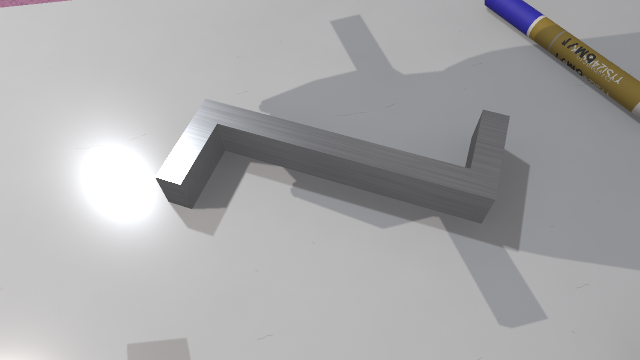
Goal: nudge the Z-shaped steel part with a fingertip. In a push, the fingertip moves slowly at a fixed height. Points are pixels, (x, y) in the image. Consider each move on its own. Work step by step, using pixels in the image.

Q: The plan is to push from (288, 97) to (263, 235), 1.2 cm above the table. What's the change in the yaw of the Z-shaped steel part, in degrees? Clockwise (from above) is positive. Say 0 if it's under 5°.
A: Center of mass: (338, 159)
Looking along the push, its line passes 3.3 cm right of the center of mass.
Pushing on the right turns it counterclockwise.
Answer: -40

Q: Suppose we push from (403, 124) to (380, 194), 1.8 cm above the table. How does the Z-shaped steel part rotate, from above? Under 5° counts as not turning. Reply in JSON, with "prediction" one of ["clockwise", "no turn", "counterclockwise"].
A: Center of mass: (338, 159)
Looking along the push, its line passes 2.8 cm left of the center of mass.
Pushing on the left turns it clockwise.
Answer: {"prediction": "clockwise"}

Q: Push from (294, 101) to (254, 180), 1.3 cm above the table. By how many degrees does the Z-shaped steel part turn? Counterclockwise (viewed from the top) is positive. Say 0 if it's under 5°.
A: Center of mass: (338, 159)
Looking along the push, its line passes 3.7 cm right of the center of mass.
Pushing on the right turns it counterclockwise.
Answer: 26

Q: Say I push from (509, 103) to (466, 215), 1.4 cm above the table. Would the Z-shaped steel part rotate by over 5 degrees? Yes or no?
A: Center of mass: (338, 159)
Looking along the push, its line passes 7.2 cm left of the center of mass.
Pushing on the left turns it clockwise.
Answer: Yes

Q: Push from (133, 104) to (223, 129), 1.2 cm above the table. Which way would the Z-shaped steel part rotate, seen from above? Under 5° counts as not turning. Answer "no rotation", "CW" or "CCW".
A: Center of mass: (338, 159)
Looking along the push, its line passes 0.1 cm right of the center of mass.
That leaves almost no lever to turn it.
Answer: no rotation

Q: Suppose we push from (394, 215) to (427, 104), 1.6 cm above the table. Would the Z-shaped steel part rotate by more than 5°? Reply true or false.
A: Center of mass: (338, 159)
Looking along the push, its line passes 3.7 cm right of the center of mass.
Pushing on the right turns it counterclockwise.
Answer: true
